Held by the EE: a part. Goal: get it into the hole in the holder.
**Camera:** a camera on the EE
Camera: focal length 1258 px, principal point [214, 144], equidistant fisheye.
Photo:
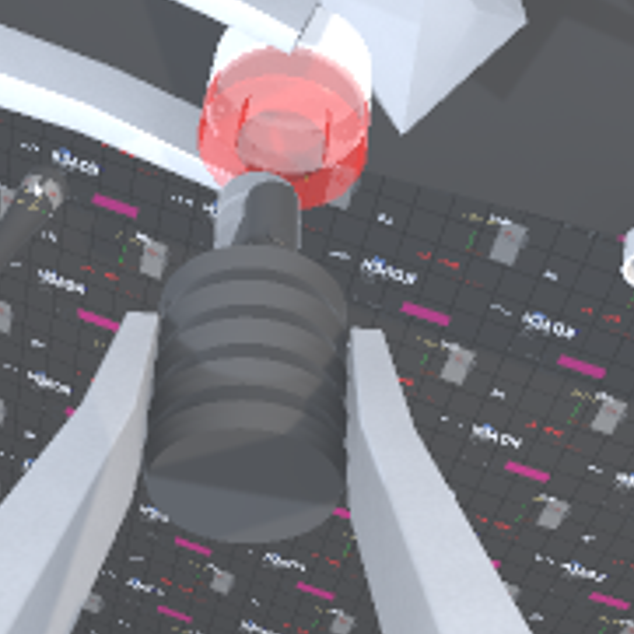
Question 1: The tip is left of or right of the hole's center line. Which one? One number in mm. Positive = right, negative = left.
-2.3
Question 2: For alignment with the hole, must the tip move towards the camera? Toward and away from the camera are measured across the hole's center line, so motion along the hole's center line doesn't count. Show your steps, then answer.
Tip at [258, 201], hole at [281, 147]
Gap along the axis ≈ 5.0 mm
Pushed straight in, it lands at [261, 182]
Its miss has a component of 37.7 px away from the camera
Scale that way ≈ 4.65 px/mm
Offset = 37.7 / 4.65 = 8.1 mm
Answer: Yes
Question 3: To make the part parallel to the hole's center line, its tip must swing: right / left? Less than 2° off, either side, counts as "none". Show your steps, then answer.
Tip at [258, 201]
50 mm back along its center line: [246, 438]
If it were straight, that would be at [218, 437]
The difference has a component of 27.8 px right
At about 7.31 px/mm, that's 27.8 / 7.31 = 3.8 mm
Its back end leans asin(3.8 / 50) = 4° that way, so its tip points left
Answer: Right
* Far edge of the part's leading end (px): [254, 229]
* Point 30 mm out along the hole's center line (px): [262, 273]
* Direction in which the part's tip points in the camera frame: [0.06, -0.61, 0.79]
